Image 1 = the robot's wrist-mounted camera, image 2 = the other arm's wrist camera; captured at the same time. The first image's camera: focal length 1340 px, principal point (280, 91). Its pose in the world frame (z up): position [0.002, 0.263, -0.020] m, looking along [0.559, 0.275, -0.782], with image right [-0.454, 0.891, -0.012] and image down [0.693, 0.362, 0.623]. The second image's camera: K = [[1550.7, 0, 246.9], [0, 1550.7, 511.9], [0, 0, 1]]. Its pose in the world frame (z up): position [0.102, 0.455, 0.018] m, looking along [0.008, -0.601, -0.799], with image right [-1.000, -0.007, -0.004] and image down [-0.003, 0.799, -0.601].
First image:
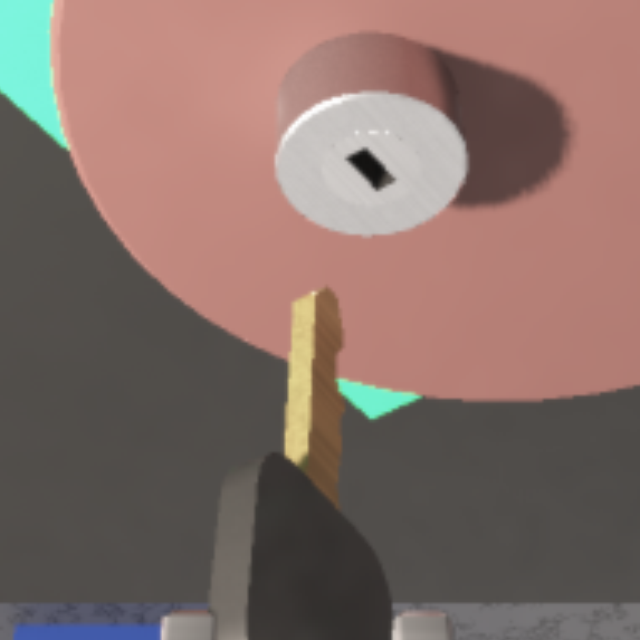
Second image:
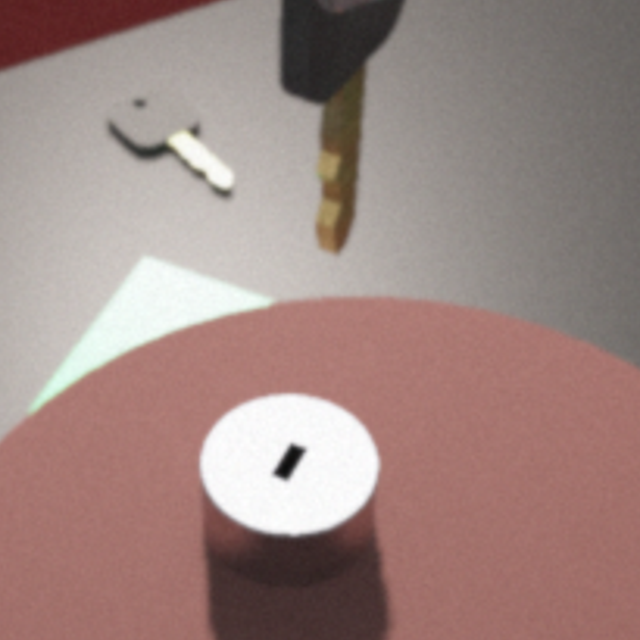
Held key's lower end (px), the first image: (322, 296)
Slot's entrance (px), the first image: (371, 169)
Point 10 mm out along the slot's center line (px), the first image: (374, 224)
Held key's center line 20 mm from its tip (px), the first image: (315, 451)
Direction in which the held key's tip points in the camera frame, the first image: [0.05, -0.60, 0.80]
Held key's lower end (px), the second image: (332, 247)
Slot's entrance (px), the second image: (289, 462)
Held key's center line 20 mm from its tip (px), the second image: (340, 112)
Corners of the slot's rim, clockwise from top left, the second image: (290, 440), (310, 447), (288, 484), (267, 476)
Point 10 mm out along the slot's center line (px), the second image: (290, 414)
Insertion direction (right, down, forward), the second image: [0.00, 0.60, 0.80]
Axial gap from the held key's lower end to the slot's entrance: 30 mm
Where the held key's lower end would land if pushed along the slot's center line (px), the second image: (323, 405)
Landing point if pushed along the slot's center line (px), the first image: (319, 114)

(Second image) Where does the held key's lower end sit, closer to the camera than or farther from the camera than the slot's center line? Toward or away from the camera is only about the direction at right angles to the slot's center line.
Farther

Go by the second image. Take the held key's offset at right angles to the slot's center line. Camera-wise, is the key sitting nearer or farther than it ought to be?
farther

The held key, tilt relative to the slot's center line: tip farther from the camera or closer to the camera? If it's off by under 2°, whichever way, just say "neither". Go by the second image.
Closer

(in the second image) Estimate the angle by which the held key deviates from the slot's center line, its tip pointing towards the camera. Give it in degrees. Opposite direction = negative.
3

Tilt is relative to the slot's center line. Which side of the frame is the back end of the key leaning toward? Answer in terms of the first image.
Left

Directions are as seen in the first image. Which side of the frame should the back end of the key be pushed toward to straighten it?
Right
